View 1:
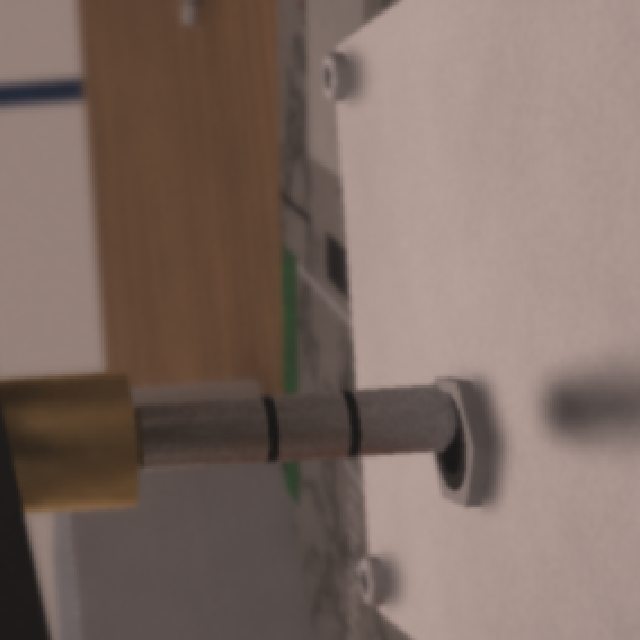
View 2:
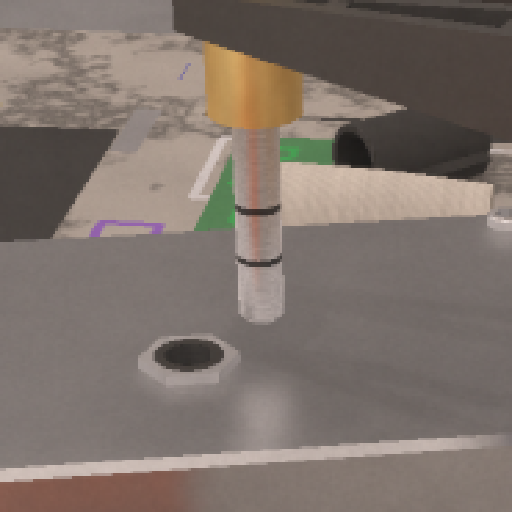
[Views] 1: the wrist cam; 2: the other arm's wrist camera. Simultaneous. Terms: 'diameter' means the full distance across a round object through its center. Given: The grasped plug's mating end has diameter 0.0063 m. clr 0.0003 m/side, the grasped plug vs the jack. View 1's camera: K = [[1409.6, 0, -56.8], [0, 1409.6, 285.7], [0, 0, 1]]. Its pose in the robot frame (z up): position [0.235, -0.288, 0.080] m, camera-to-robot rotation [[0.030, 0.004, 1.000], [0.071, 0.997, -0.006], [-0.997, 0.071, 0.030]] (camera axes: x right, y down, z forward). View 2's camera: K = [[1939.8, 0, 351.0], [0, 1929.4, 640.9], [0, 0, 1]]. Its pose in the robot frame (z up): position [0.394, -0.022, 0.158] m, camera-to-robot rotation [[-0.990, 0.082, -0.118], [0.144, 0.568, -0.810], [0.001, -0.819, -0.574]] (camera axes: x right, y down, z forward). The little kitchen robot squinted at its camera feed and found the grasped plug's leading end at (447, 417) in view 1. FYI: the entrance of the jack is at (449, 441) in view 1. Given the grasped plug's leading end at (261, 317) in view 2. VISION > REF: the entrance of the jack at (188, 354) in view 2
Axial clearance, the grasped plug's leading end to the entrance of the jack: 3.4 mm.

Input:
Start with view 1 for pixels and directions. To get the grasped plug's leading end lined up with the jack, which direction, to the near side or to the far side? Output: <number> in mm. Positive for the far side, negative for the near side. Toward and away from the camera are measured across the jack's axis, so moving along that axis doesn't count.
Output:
11.1
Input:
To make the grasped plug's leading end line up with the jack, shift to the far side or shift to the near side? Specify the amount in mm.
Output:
far side, 11.1 mm
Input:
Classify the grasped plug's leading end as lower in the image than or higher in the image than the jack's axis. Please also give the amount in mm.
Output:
higher, 2.3 mm
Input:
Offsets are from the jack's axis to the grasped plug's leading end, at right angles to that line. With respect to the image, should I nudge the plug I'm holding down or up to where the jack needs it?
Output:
down
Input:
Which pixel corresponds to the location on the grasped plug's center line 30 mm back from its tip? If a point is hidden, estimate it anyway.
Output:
(129, 438)
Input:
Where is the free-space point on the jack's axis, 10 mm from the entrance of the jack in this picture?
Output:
(350, 447)
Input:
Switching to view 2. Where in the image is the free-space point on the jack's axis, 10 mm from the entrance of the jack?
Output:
(185, 289)
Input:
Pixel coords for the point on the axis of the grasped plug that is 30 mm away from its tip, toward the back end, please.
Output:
(255, 111)
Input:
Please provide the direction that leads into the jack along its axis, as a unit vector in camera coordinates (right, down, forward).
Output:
[0.00, 0.82, 0.57]
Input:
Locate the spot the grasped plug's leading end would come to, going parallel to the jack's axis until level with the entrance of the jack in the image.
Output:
(262, 338)
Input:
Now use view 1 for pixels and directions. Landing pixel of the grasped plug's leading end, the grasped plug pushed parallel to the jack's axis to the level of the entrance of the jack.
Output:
(484, 414)
